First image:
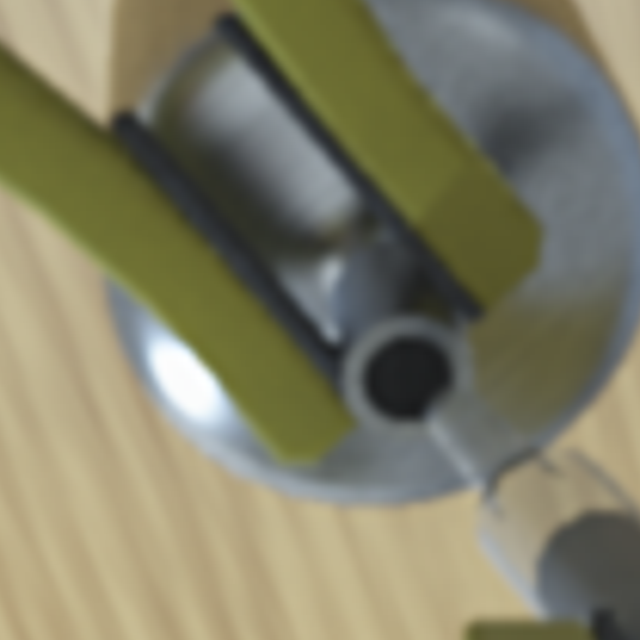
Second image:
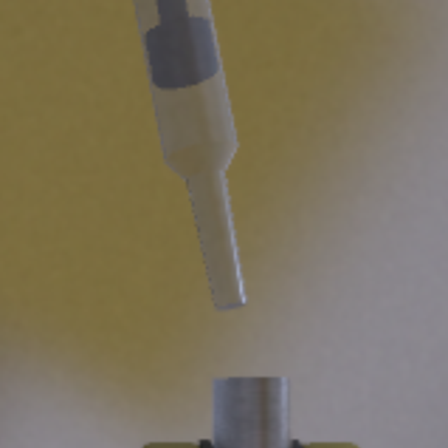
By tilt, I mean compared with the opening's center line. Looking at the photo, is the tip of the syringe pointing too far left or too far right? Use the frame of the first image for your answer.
It's pointing too far left.
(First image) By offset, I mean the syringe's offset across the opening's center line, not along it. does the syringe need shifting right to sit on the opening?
no
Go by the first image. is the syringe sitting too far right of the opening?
yes
